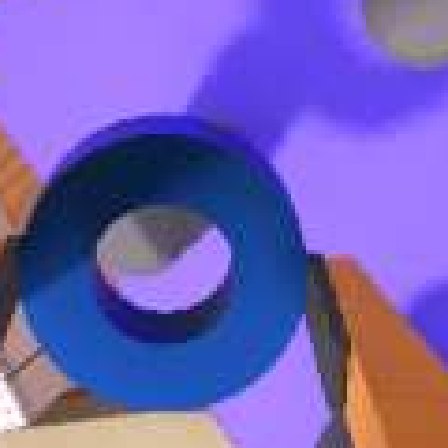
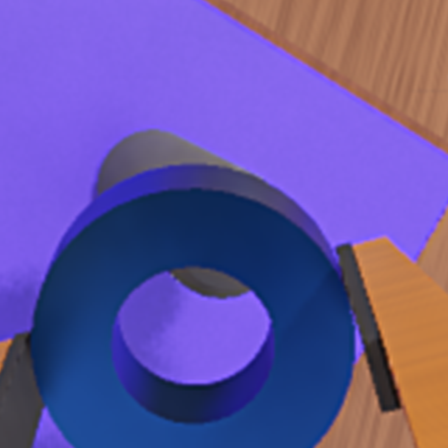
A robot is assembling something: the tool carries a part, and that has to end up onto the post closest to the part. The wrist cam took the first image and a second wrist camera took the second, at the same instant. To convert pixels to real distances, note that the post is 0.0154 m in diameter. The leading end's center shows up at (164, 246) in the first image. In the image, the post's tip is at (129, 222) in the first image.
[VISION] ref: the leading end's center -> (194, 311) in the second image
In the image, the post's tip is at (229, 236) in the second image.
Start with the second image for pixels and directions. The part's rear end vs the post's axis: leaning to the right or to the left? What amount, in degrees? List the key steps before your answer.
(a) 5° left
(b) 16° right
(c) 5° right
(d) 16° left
Leading end at (194, 311)
10 mm back along its center line: (192, 343)
If it were straight, that would be at (220, 335)
The difference has a component of 26.8 px to the left
At about 9.93 px/mm, that's 26.8 / 9.93 = 2.7 mm
Its rear end leans asin(2.7 / 10) = 16° that way, so its leading end points to the right
Answer: d

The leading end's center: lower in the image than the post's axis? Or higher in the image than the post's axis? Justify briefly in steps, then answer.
Leading end at (194, 311), post at (229, 236)
Gap along the axis ≈ 15.0 mm
Pushed straight on, it lands at (159, 280)
Its miss has a component of 40.9 px toward the bottom of the picture
Scale that way ≈ 8.67 px/mm
Offset = 40.9 / 8.67 = 4.7 mm
Answer: Lower

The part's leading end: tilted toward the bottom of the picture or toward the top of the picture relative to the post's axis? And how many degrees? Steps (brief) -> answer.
Leading end at (194, 311)
10 mm back along its center line: (192, 343)
If it were straight, that would be at (220, 335)
The difference has a component of 7.0 px toward the bottom of the picture
At about 10.04 px/mm, that's 7.0 / 10.04 = 0.7 mm
Its rear end leans asin(0.7 / 10) = 4° that way, so its leading end points toward the top of the picture
Answer: 4° up

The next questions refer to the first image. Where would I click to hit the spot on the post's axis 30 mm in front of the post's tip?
(41, 289)

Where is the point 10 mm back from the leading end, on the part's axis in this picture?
(162, 273)

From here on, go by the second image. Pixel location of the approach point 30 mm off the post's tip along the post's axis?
(317, 294)

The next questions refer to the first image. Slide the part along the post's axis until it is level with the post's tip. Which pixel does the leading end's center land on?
(199, 215)
